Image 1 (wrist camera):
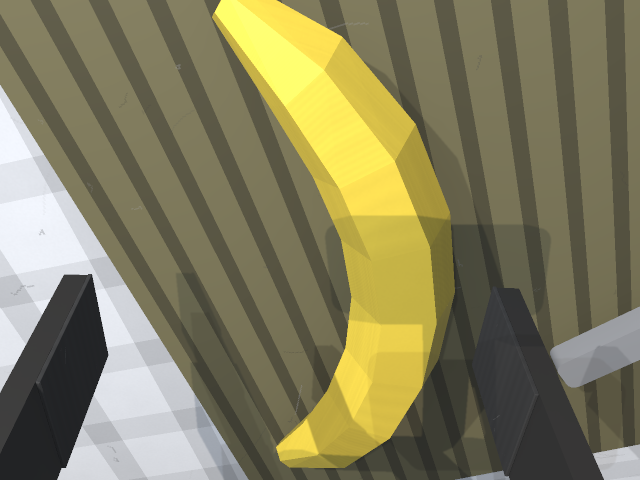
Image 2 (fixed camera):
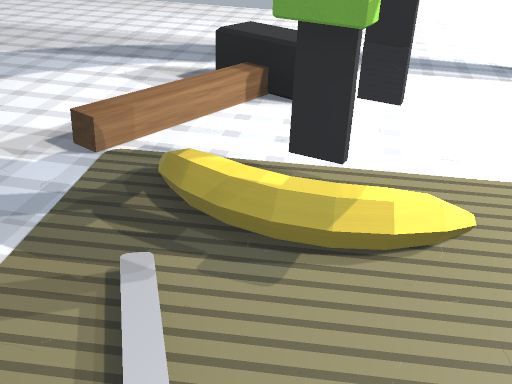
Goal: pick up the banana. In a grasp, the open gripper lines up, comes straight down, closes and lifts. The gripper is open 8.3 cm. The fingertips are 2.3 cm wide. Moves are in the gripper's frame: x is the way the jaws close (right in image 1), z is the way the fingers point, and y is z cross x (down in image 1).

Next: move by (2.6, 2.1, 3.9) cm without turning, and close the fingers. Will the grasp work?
Yes

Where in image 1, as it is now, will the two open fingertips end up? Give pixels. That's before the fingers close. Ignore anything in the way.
(240, 282) and (523, 291)

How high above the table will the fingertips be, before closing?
0.8 cm

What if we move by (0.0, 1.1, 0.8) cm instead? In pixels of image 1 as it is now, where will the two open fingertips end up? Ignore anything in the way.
(117, 326) and (464, 335)

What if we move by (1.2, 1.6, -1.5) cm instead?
(147, 424) and (536, 432)
